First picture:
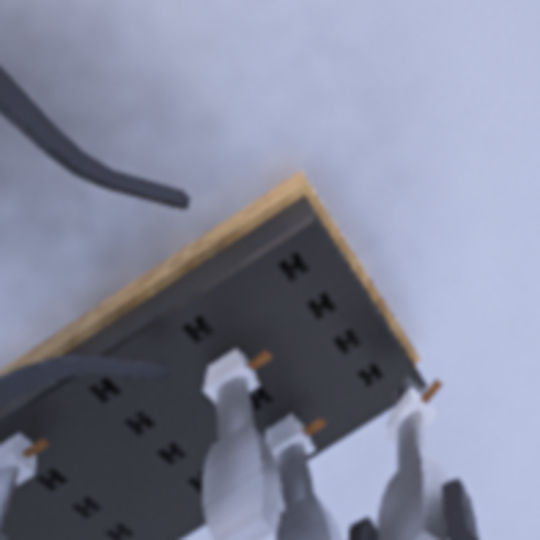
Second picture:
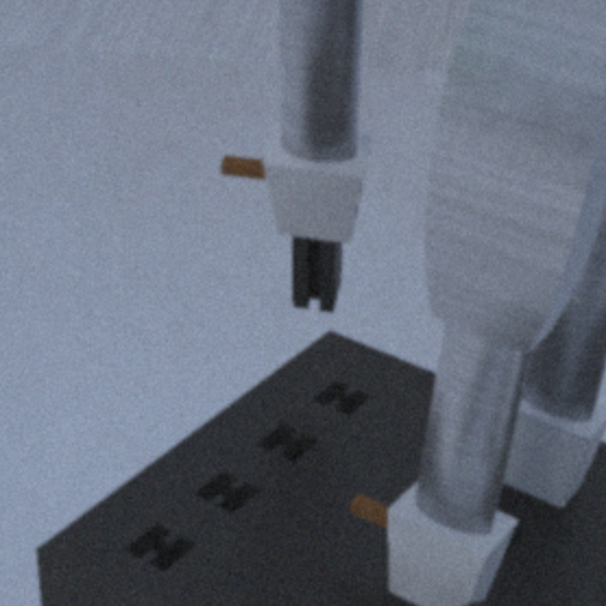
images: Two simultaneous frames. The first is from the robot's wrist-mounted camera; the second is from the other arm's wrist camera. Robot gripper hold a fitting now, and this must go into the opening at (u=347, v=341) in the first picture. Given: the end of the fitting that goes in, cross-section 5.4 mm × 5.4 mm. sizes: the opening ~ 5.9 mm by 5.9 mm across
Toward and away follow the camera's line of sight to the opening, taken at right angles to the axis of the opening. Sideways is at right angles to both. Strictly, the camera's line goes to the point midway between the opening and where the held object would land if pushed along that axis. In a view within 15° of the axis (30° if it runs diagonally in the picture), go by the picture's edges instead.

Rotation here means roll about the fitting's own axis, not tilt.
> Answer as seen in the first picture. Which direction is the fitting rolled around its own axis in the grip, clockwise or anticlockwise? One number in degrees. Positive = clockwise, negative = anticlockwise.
-27
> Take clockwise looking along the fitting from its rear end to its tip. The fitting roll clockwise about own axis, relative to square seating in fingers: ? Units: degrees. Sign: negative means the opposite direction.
-27
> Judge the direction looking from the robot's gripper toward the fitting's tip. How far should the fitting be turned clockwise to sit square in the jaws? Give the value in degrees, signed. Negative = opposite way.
27
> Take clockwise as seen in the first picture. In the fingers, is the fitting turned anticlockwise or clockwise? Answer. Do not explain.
Anticlockwise
